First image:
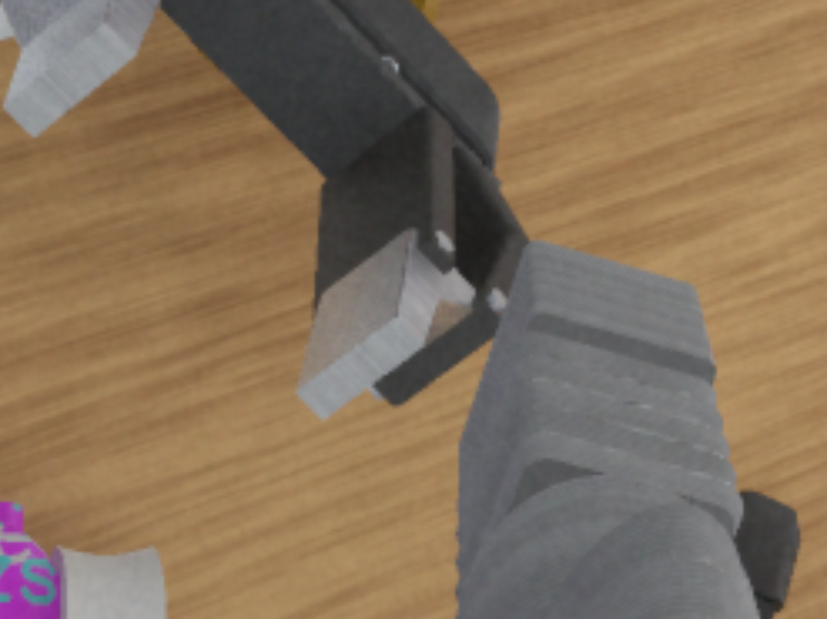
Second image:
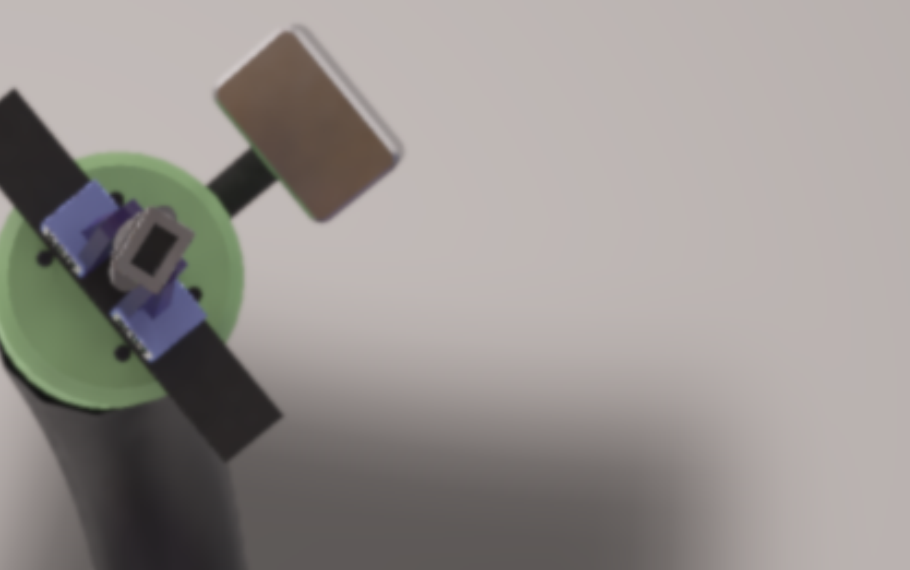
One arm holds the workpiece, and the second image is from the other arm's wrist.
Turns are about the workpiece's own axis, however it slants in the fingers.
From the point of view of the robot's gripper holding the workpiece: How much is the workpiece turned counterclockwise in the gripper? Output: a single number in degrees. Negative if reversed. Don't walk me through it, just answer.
-18

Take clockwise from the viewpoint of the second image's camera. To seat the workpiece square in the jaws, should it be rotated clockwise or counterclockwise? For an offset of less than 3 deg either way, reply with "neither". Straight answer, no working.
Clockwise

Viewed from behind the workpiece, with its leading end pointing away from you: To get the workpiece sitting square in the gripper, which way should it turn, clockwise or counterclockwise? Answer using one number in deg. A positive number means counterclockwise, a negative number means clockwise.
18

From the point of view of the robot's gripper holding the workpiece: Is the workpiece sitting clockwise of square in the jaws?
Yes
